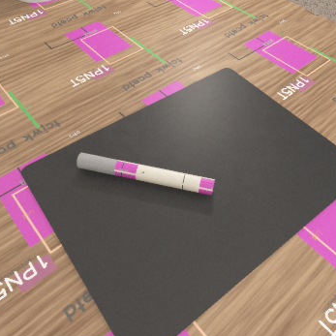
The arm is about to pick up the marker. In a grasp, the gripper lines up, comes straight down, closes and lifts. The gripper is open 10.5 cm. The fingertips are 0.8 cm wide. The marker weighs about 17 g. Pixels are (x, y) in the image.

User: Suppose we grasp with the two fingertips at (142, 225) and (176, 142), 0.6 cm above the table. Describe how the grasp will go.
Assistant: It's held firmly, and lifts cleanly.
